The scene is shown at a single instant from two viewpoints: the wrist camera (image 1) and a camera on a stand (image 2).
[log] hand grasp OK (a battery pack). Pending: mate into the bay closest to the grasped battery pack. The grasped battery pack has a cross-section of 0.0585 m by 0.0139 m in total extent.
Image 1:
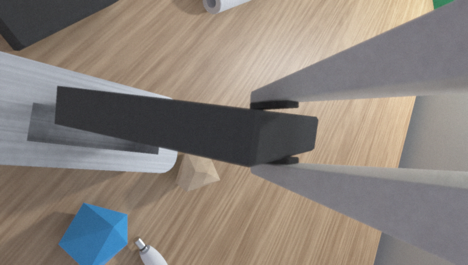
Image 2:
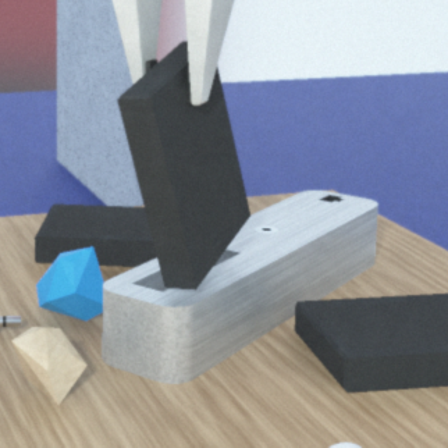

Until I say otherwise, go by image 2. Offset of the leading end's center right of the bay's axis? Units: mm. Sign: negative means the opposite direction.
8.8
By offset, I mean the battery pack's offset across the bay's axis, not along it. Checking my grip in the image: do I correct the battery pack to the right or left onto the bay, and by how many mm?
Left, 8.8 mm
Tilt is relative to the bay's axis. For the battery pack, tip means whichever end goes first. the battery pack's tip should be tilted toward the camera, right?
yes
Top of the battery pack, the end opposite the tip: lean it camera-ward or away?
Away
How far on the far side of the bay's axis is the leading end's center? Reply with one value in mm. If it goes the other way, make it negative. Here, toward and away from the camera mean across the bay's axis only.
-6.4
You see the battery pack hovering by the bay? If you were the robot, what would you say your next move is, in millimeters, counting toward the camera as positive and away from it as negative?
-6.4 mm
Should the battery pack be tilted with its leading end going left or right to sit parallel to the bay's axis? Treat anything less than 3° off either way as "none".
left
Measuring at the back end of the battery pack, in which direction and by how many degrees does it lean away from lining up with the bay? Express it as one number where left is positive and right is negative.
+13.3°
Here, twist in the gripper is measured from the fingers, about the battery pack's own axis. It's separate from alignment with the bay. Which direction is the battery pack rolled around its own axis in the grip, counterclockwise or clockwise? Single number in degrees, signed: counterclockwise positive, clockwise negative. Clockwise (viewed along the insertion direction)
1.0
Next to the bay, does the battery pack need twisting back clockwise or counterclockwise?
clockwise
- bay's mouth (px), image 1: (104, 132)
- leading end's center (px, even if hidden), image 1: (119, 108)
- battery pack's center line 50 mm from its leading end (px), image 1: (212, 123)
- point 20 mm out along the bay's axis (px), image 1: (126, 132)
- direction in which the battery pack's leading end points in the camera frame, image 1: [-0.87, -0.15, 0.47]
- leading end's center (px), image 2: (210, 252)
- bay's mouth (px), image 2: (188, 267)
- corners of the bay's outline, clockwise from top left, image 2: (131, 283), (210, 246), (241, 252), (163, 292)
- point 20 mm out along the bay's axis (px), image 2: (189, 221)
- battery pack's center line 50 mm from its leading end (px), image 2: (183, 140)
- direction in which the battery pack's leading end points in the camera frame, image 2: [0.24, 0.92, 0.31]
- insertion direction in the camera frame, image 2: [-0.01, 0.98, 0.18]
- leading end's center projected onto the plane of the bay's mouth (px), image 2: (209, 273)
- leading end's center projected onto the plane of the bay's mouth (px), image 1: (109, 109)
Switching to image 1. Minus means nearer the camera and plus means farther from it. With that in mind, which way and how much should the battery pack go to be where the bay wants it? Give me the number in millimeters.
-3.1 mm
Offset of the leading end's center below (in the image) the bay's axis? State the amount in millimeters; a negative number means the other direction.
-10.4
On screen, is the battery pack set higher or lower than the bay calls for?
higher
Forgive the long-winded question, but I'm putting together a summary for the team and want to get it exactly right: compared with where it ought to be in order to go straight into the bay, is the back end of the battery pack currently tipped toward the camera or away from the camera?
Away
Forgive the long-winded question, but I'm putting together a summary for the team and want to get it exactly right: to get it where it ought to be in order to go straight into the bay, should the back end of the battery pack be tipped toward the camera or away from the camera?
Toward
